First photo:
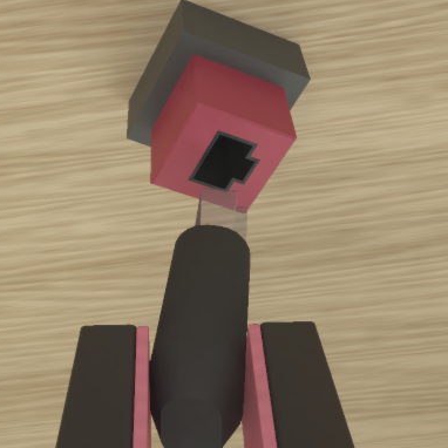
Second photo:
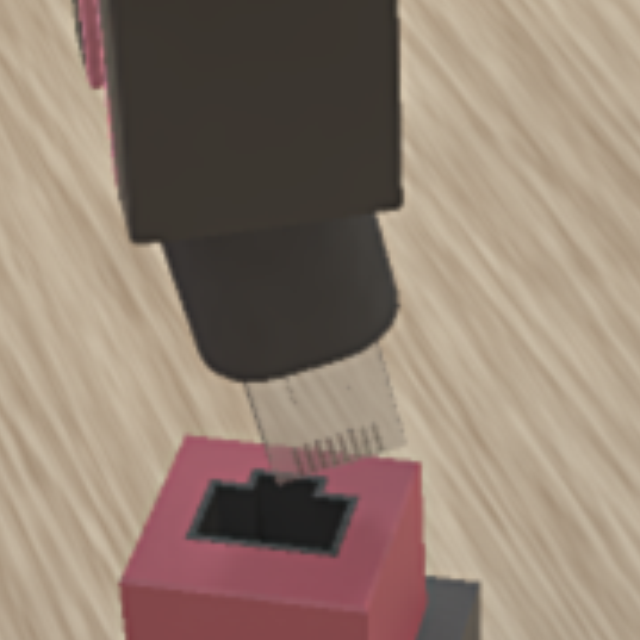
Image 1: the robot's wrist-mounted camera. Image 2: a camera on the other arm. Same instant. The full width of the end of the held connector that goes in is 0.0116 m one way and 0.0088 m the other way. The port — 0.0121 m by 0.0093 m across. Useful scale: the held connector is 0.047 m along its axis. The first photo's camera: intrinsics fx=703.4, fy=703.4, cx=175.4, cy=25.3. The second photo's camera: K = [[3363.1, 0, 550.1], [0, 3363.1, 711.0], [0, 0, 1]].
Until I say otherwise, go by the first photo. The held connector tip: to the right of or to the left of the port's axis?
Left
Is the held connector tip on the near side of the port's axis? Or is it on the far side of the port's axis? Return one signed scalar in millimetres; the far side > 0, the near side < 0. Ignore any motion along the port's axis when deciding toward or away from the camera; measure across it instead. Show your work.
The first photo: leading end at (218, 215), port at (222, 162)
The second photo: leading end at (335, 440), port at (272, 517)
Let g be the gap along the axis, d the offset away from the first photo's camera, and s the offset to the right in the first photo
s ≈ -1.9 mm
In the first photo it looks 9.7 mm out along the axis: 0.66 g + 0.75 d + 0.01 s = 9.7
In the second photo it looks 5.8 mm across the axis (right is positive): 0.97 d - 0.24 s = 5.8
Solving: g = 8.5 mm, d = 5.5 mm
=> 5.5
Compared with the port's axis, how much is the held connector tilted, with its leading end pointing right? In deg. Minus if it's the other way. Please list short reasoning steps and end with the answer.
Leading end at (218, 215)
30 mm back along its center line: (203, 331)
If it were straight, that would be at (232, 360)
The difference has a component of 25.1 px left
At about 6.64 px/mm, that's 25.1 / 6.64 = 3.8 mm
Its rear end leans asin(3.8 / 30) = 7° that way, so its leading end points right
=> 7
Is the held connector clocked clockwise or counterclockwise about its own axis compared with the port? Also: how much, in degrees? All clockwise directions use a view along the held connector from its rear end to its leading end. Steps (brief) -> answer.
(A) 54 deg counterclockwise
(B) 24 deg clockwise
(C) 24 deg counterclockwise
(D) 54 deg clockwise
Across its leading end, its midline runs from (195, 213) to (241, 217)
Matched to the port, that would run from (197, 205) to (239, 225)
So it's rolled about 24° counterclockwise
=> C
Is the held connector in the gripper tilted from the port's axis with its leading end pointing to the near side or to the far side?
Far side
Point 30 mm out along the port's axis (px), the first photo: (237, 289)
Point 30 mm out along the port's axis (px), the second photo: (251, 229)
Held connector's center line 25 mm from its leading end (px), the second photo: (270, 233)
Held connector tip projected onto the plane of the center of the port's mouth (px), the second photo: (339, 516)
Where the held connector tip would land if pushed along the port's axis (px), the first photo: (215, 184)
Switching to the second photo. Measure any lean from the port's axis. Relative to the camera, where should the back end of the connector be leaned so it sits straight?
Away from the camera
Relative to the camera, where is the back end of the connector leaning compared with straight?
Toward the camera
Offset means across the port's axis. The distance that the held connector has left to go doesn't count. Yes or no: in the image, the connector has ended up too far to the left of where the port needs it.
No
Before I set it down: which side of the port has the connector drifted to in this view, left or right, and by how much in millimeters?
Right, 5.8 millimeters
